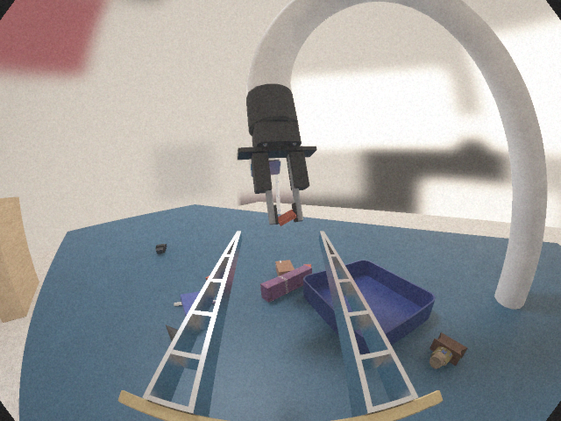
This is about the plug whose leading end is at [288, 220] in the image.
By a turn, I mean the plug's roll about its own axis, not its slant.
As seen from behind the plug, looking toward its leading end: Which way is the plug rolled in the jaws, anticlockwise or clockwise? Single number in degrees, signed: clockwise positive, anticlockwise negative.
+25
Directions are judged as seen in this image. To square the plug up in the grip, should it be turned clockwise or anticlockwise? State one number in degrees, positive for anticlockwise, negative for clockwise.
-25
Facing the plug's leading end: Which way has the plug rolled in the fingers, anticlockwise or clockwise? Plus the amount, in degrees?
Anticlockwise, 25°
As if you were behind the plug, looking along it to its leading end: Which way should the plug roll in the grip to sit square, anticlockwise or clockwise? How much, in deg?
Anticlockwise, 25°
